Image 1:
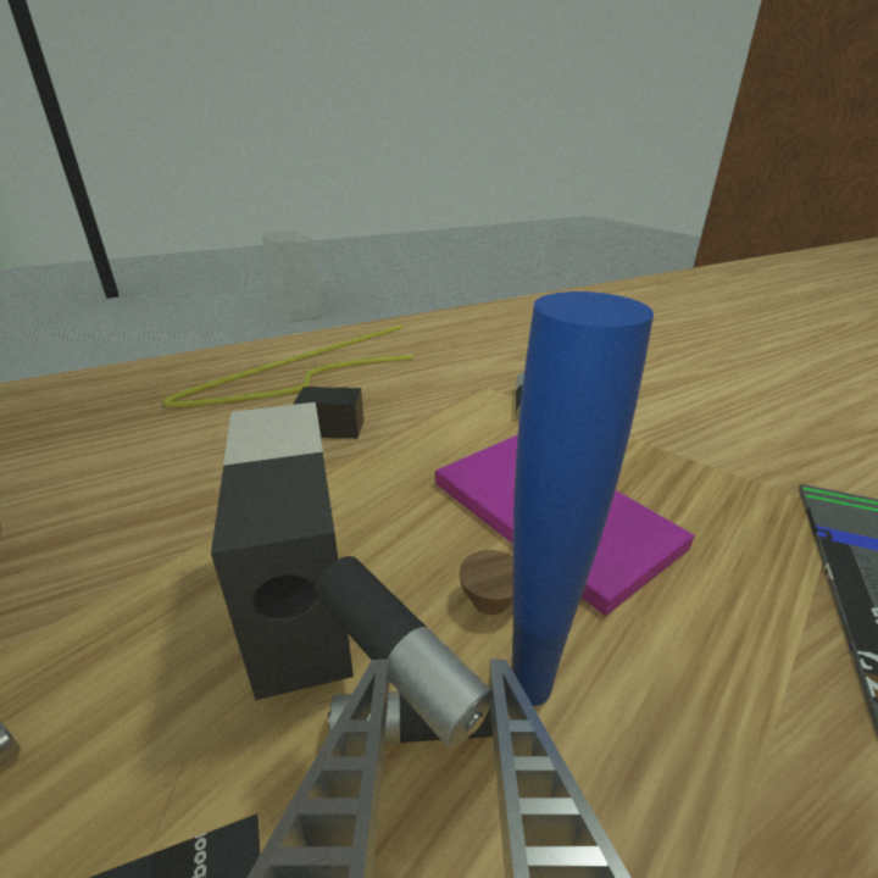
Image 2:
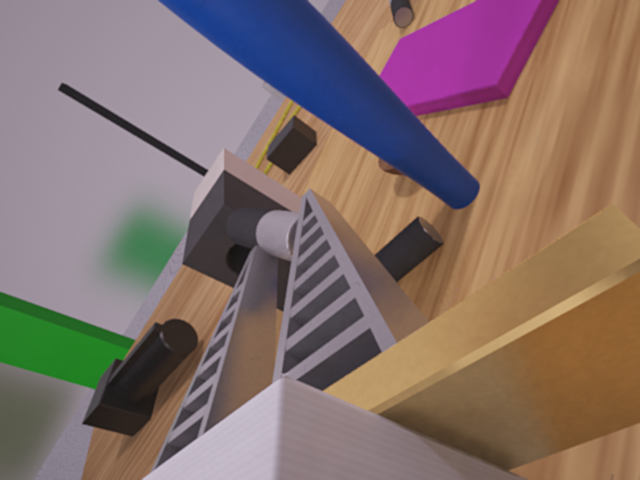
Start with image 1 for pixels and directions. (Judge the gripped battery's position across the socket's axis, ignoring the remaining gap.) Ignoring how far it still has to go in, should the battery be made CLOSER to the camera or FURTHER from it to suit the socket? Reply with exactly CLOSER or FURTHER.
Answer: FURTHER
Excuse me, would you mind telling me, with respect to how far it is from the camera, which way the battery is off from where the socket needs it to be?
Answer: Too near the camera
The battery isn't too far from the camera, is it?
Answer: No, it isn't.
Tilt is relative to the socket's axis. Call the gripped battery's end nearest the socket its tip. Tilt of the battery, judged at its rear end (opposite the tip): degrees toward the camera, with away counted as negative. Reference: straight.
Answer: -3°
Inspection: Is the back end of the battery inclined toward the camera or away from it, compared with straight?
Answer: The back end is inclined 3° away from the camera.
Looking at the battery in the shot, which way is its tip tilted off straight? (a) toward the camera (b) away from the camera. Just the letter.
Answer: a
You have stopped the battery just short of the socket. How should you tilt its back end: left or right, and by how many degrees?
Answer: Left, 28°
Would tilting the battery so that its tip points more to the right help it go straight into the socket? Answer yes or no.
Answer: yes
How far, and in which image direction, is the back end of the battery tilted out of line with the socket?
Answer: 28° to the right
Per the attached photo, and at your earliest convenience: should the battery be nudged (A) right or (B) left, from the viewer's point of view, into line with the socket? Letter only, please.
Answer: B
